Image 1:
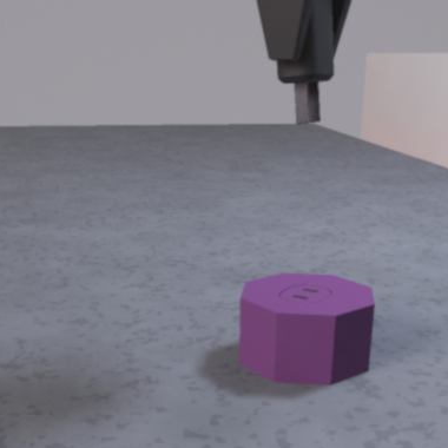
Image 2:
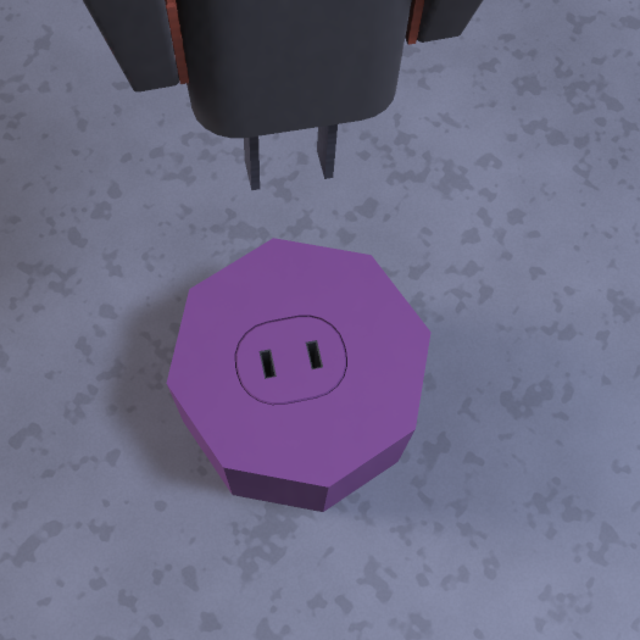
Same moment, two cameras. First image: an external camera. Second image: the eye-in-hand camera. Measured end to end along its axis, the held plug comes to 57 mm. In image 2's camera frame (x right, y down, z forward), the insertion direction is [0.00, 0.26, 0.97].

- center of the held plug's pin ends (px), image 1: (308, 122)
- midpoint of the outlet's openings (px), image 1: (305, 293)
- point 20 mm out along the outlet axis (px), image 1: (307, 255)
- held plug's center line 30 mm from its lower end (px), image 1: (305, 54)
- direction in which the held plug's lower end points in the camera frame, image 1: [0.09, 0.95, 0.29]
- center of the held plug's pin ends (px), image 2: (288, 171)
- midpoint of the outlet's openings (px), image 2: (291, 359)
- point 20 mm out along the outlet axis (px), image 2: (291, 330)
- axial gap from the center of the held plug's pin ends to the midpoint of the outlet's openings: 83.7 mm
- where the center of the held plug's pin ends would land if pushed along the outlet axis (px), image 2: (289, 348)
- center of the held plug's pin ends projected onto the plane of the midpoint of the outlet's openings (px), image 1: (300, 292)
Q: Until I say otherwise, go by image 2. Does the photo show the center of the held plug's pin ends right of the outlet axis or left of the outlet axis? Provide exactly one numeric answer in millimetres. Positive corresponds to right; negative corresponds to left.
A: -0.5
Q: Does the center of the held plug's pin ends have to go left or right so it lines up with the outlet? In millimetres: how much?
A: right, 0.5 mm
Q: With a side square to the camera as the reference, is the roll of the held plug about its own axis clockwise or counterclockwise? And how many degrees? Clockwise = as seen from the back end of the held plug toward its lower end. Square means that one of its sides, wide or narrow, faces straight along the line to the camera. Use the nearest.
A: counterclockwise, 12 deg
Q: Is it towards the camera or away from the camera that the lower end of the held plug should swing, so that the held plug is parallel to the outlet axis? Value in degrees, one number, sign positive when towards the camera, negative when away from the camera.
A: -8
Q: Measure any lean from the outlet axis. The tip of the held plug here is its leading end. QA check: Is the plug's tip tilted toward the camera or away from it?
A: The tip is tilted 8° toward the camera.
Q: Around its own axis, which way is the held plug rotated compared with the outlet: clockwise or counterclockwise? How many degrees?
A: 0 deg
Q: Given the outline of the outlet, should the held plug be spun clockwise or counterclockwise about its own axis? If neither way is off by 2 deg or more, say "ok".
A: ok
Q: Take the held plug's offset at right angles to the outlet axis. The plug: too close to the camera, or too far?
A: Too far
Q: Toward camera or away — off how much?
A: 3.1 mm away from the camera.
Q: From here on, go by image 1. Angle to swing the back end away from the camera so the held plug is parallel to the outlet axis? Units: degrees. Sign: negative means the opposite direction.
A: -5
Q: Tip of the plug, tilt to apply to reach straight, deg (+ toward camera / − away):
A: -5°
